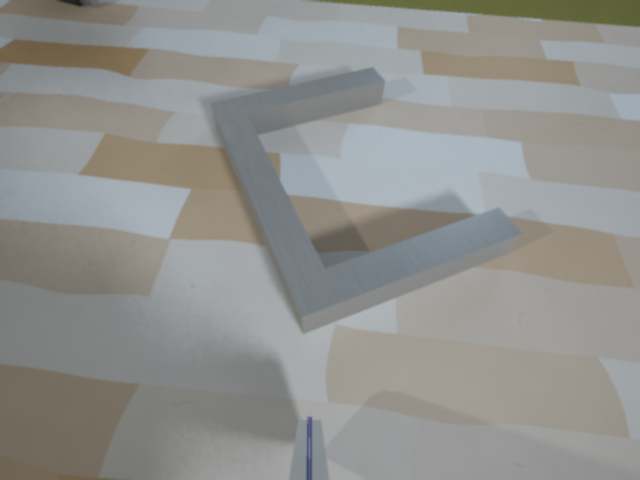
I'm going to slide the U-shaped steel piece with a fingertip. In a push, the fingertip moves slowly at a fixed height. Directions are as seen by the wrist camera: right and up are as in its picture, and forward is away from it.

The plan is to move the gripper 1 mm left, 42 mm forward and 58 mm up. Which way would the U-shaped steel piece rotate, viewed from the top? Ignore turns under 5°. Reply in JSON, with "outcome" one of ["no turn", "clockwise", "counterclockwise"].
{"outcome": "no turn"}
